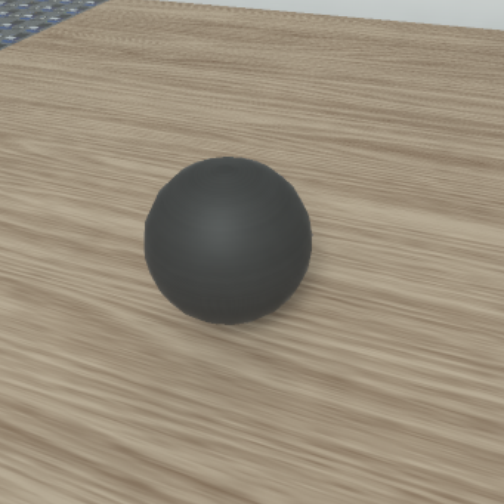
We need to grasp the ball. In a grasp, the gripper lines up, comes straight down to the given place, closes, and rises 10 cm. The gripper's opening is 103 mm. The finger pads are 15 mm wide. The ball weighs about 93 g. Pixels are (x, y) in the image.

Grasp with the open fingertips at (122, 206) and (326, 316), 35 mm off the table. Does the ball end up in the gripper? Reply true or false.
true
